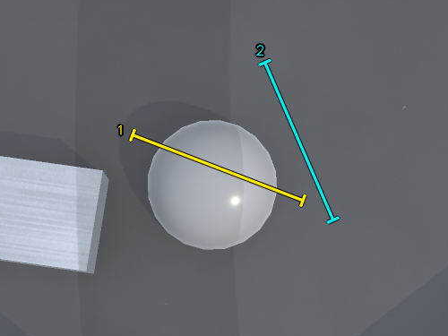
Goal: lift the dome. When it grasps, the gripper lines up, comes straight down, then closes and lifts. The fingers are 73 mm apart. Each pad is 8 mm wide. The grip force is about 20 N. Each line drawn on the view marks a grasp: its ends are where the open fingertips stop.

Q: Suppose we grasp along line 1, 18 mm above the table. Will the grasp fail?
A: Yes
